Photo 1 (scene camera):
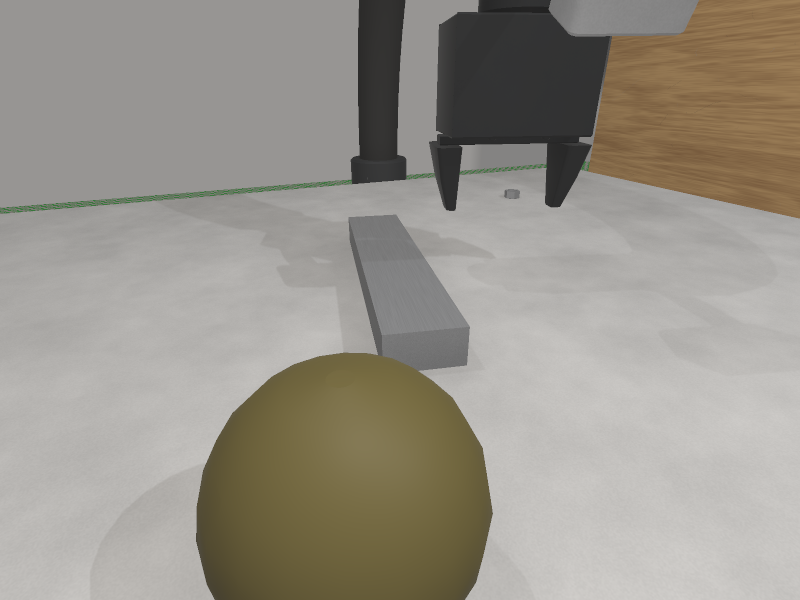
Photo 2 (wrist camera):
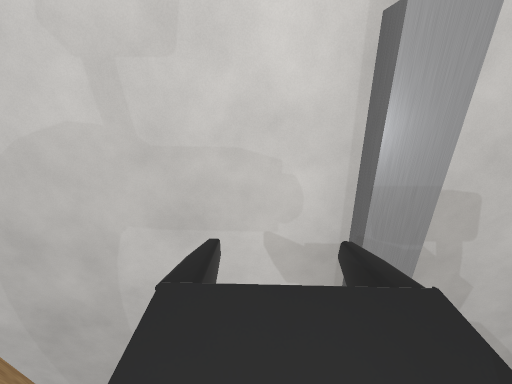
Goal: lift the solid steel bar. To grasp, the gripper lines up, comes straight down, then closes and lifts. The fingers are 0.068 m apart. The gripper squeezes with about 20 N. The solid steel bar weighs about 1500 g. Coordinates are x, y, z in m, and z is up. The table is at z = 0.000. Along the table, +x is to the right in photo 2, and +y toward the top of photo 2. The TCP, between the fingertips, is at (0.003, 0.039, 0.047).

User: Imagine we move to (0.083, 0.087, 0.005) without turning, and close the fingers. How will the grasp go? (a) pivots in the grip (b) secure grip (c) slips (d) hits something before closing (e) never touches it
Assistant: a

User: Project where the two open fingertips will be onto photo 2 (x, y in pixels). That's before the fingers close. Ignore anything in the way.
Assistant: (349, 147) and (454, 149)
